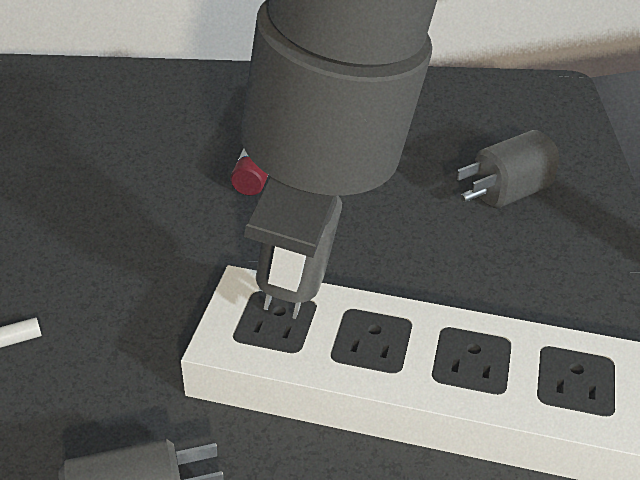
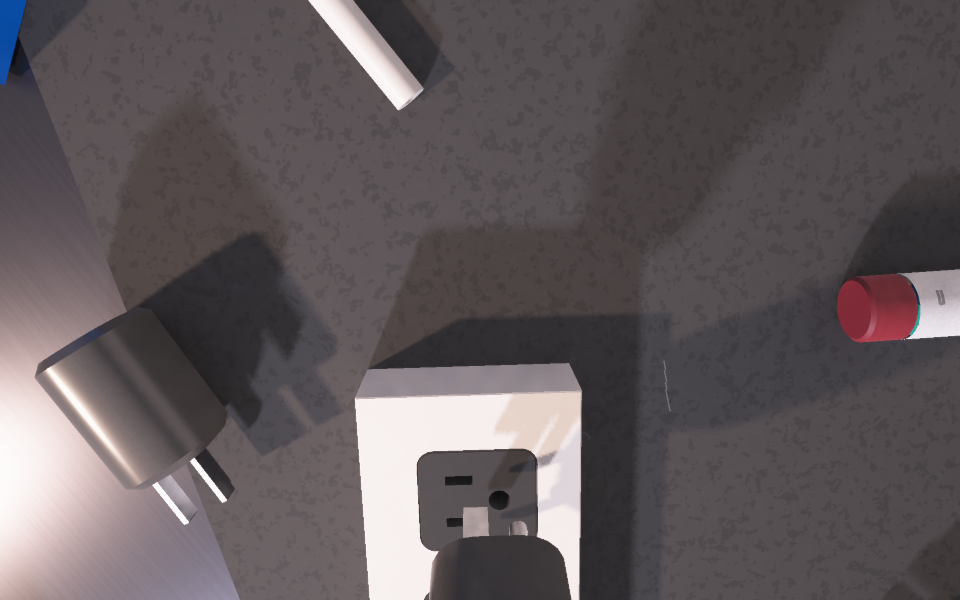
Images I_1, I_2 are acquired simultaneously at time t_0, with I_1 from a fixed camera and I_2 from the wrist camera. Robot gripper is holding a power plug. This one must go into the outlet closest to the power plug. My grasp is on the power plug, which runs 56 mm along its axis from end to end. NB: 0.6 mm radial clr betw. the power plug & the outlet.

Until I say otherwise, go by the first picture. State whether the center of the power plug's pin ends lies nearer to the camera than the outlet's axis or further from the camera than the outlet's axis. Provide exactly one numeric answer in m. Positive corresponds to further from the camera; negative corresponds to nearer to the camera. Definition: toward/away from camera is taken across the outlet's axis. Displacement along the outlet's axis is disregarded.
0.0033

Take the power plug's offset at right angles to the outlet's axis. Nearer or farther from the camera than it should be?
farther

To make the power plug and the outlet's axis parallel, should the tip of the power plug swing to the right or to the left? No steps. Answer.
right

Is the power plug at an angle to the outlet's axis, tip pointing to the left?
yes

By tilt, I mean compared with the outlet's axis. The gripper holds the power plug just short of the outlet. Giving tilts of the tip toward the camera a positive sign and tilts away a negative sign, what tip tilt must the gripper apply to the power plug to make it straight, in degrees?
+3°

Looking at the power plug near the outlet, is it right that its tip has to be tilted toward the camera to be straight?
Yes

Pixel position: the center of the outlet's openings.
(275, 320)

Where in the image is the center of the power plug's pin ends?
(284, 301)

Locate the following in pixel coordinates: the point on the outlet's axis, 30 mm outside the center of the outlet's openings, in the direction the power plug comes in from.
(274, 269)

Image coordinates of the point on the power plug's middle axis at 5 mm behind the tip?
(286, 293)

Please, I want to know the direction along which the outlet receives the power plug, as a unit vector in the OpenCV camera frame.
[-0.02, 0.75, 0.66]

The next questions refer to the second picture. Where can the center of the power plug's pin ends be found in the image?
(495, 527)

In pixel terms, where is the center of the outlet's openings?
(478, 500)

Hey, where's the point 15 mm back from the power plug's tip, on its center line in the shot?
(497, 570)

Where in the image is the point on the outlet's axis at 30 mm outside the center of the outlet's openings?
(480, 569)

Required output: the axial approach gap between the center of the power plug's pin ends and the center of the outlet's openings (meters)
0.0083

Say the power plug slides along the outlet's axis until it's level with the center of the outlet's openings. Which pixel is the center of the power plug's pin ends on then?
(494, 510)

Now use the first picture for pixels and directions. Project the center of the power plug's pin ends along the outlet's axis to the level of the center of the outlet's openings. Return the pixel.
(285, 314)

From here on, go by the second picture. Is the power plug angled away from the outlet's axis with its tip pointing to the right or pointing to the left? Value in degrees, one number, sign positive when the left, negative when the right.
-1

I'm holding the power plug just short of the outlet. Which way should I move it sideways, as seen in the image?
Left.

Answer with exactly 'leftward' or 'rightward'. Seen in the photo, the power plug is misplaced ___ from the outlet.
rightward

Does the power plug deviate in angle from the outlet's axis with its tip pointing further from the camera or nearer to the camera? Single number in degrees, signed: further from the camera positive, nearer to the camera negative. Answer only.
-9

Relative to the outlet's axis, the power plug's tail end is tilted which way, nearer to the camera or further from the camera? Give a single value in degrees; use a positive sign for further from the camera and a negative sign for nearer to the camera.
9
